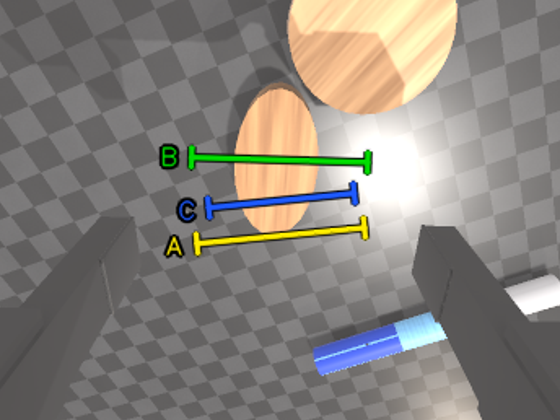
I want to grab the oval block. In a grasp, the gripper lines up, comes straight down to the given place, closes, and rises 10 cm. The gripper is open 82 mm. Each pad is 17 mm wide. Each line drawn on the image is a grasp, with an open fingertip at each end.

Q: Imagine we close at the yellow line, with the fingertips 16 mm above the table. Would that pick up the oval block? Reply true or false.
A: false
